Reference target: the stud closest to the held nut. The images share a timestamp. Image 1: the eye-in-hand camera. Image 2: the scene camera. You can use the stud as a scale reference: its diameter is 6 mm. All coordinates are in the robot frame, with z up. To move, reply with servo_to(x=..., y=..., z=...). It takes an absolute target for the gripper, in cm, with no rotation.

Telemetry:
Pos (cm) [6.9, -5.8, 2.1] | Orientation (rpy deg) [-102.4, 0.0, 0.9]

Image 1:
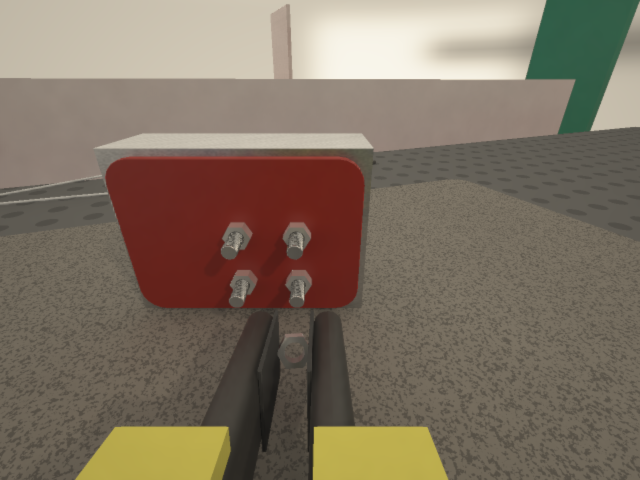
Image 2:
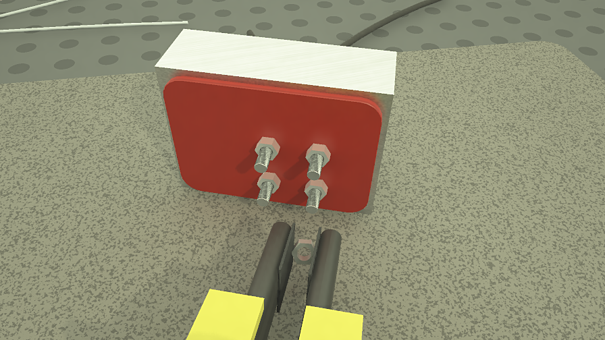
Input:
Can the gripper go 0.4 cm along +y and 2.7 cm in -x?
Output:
servo_to(x=4.2, y=-5.4, z=2.1)
